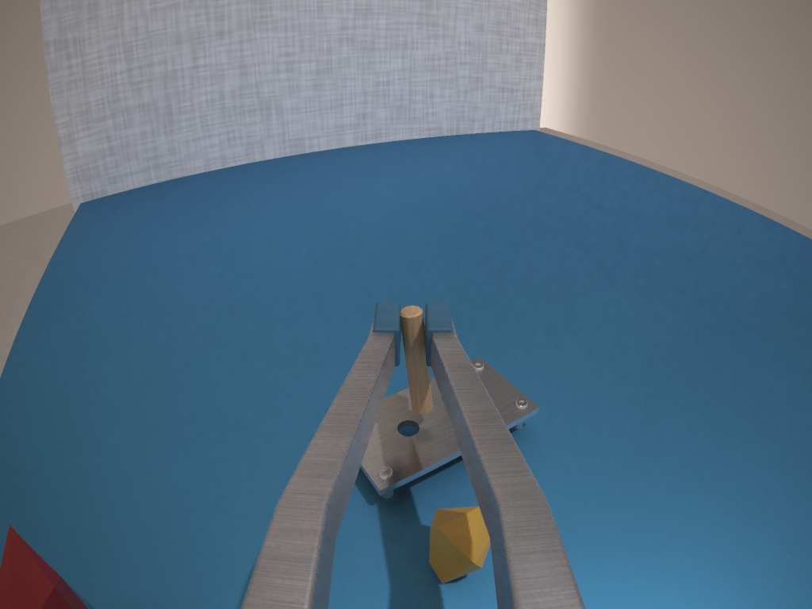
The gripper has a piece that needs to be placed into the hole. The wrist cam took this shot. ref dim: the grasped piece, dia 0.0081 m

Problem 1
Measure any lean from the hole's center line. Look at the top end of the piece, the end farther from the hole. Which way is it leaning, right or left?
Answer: Left
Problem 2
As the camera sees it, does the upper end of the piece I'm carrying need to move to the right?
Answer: Yes
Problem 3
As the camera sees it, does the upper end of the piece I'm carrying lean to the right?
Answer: No
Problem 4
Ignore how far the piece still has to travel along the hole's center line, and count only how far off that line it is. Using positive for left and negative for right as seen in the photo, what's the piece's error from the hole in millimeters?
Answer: -6 mm
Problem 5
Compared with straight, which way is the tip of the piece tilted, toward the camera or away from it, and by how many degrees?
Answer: Toward the camera, 5.4°
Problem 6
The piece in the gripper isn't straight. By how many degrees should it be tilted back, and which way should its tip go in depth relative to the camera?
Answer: 5.4°, tip away from the camera
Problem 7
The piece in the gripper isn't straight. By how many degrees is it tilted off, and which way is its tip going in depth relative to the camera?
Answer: 5.4°, tip toward the camera
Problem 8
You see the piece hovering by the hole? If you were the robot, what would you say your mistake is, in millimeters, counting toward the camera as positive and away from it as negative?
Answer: -3 mm
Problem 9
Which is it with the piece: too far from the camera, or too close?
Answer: Too far from the camera, 3 mm.
